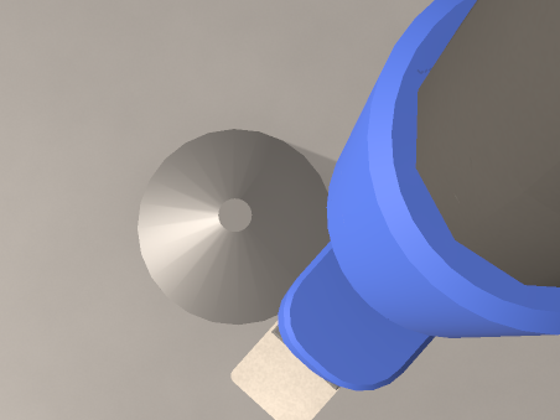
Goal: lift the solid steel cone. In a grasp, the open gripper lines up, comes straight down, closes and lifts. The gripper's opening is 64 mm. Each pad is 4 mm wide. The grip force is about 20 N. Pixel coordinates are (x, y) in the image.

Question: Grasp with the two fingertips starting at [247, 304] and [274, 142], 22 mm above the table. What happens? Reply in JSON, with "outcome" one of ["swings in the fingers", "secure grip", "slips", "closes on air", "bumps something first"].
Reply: {"outcome": "slips"}
